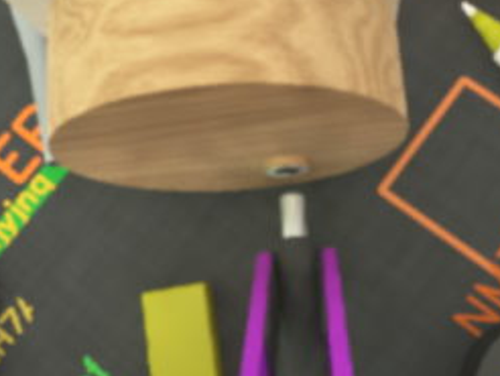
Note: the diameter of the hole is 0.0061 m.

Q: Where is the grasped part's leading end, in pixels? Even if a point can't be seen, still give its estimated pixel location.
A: x=291, y=194

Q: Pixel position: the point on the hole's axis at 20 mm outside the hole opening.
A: x=294, y=258

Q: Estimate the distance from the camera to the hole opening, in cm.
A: 13.7 cm

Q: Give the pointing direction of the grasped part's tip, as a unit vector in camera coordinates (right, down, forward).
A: [-0.08, -0.97, 0.23]

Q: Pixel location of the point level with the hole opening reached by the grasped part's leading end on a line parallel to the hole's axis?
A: x=290, y=173

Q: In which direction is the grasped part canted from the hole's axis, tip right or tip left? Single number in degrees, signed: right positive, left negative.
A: 0

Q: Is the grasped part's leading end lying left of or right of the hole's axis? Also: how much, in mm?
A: 0.6 mm right

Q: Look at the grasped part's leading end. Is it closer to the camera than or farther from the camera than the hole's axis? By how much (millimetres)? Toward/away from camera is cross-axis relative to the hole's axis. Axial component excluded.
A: 2.9 mm farther
